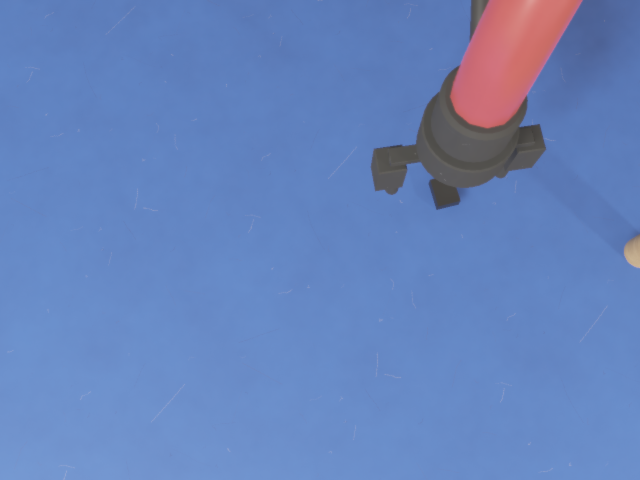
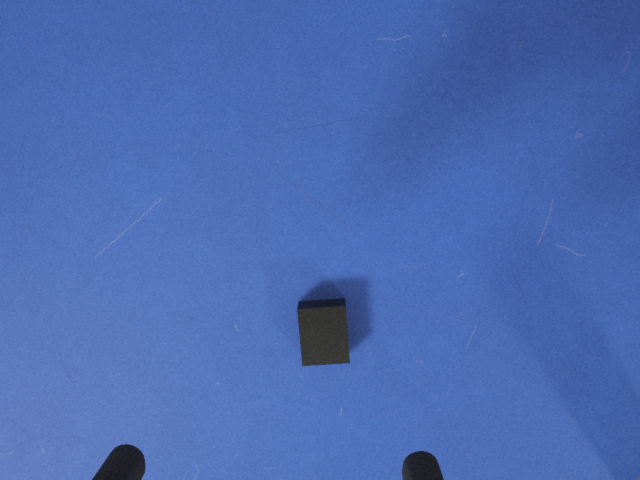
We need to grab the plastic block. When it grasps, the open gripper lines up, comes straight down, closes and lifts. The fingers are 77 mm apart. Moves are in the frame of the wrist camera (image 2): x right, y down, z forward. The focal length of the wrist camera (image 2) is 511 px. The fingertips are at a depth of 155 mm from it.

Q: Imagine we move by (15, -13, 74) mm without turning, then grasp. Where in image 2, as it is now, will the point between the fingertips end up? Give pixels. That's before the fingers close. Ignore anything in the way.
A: (322, 360)

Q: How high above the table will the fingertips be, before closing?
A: 5 mm

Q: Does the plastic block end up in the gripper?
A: Yes.

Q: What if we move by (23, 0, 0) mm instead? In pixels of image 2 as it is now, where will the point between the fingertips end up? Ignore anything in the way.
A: (350, 462)
